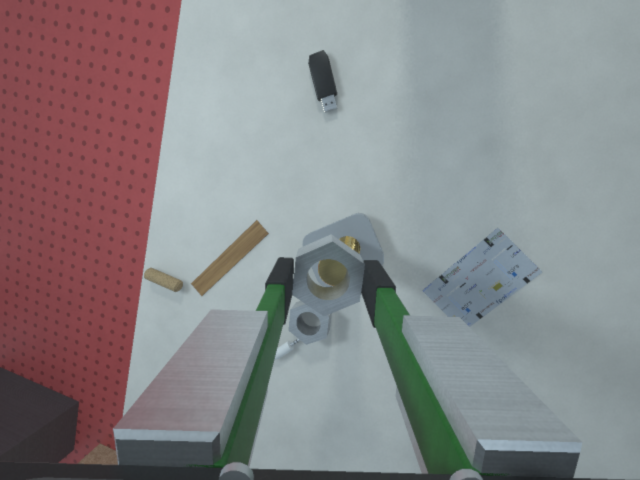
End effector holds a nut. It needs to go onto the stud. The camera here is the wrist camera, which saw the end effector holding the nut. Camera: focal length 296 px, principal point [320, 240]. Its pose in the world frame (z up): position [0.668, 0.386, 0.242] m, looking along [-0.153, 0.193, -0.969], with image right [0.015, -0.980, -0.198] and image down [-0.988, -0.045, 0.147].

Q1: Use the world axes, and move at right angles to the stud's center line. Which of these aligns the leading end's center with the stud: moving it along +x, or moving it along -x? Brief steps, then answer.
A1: Move right ≈ 3.1 mm, along [0.02, -1.00, 0.00]
Move toward the bottom of the picture ≈ 2.9 mm, along [-1.00, -0.02, 0.00]
x: 3.1 × 0.02 + 2.9 × -1.0 = -2.8 mm
Final answer: -x
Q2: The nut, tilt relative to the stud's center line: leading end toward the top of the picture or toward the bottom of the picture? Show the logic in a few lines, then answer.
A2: Leading end at [327, 268]
20 mm back along its center line: [328, 279]
If it were straight, that would be at [321, 277]
The difference has a component of 2.2 px toward the bottom of the picture
At about 1.73 px/mm, that's 2.2 / 1.73 = 1.3 mm
Its rear end leans asin(1.3 / 20) = 4° that way, so its leading end points toward the top of the picture
Final answer: up
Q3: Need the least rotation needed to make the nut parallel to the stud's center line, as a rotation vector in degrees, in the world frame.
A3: [-11, 3, 0]
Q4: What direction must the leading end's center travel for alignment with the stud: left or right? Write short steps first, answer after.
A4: Leading end at [327, 268], stud at [334, 269]
Gap along the axis ≈ 9.7 mm
Pushed straight on, it lands at [329, 265]
Its miss has a component of 4.7 px left
Scale that way ≈ 1.51 px/mm
Offset = 4.7 / 1.51 = 3.1 mm
Final answer: right
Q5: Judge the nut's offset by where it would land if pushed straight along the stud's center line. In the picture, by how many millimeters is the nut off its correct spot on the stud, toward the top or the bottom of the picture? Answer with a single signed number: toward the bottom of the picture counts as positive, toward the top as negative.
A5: -2.9 mm
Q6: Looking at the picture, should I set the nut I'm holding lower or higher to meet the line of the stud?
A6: lower
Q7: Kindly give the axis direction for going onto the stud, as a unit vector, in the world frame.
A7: [0.00, 0.00, -1.00]
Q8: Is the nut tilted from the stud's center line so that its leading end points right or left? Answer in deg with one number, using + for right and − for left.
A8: -11
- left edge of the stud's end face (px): [318, 268]
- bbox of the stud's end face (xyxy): [318, 253, 351, 285]
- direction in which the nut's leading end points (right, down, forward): [0.00, -0.21, 0.98]
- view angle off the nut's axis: 18 deg
